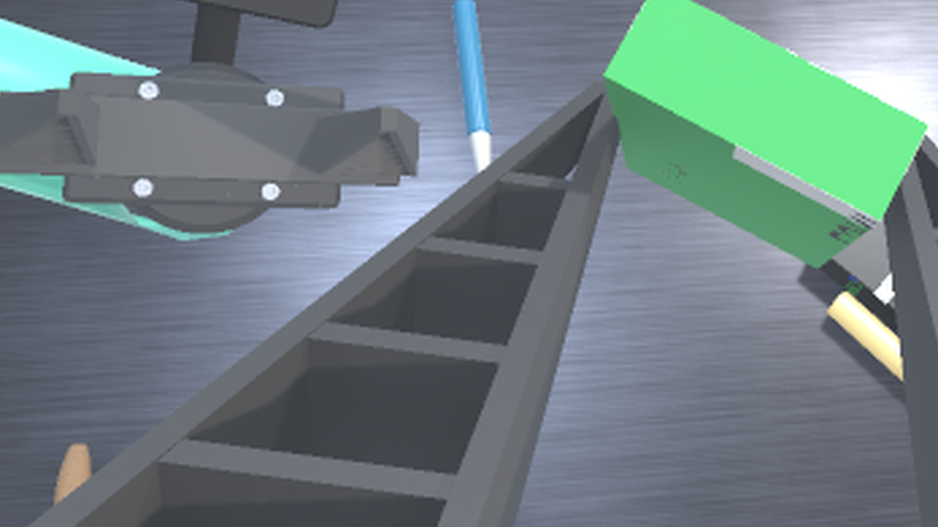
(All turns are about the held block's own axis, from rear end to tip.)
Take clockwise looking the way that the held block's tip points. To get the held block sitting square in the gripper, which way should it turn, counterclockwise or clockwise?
counterclockwise
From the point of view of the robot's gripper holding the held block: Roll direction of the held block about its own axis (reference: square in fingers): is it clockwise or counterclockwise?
clockwise
